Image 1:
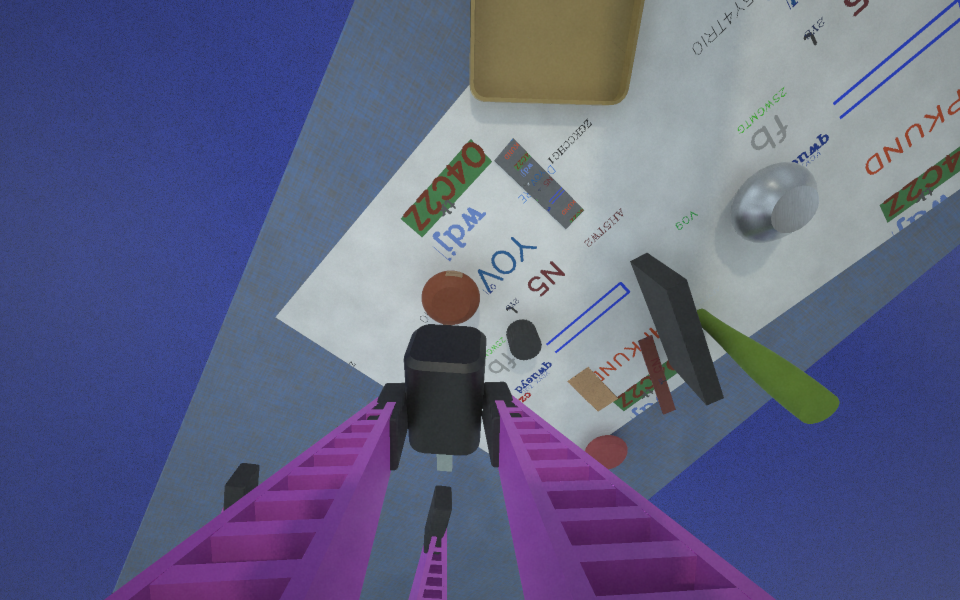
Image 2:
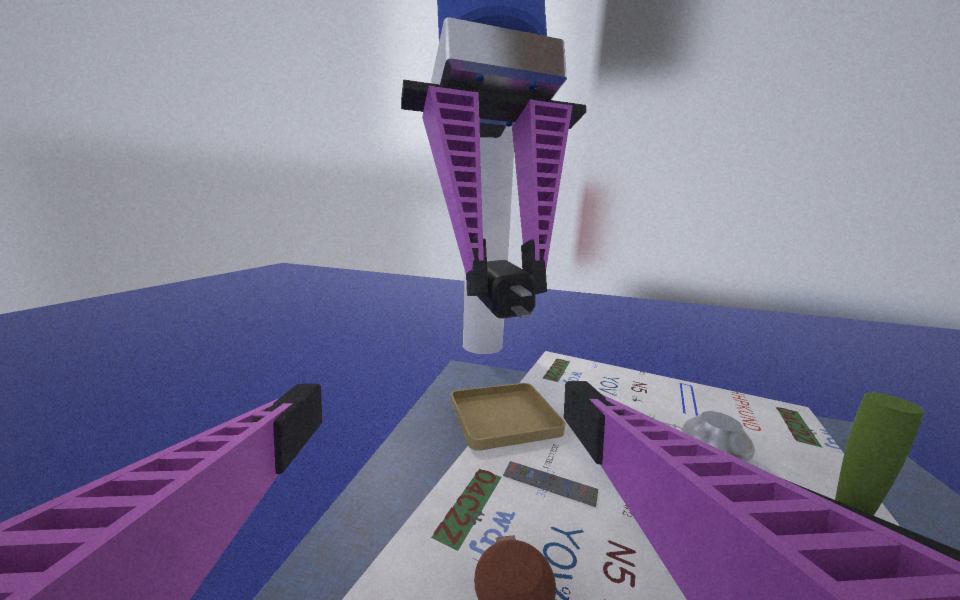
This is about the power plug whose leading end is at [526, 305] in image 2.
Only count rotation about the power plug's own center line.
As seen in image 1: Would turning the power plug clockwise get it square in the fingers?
no
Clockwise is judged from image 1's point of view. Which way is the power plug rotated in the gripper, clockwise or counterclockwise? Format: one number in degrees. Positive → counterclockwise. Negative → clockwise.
-6
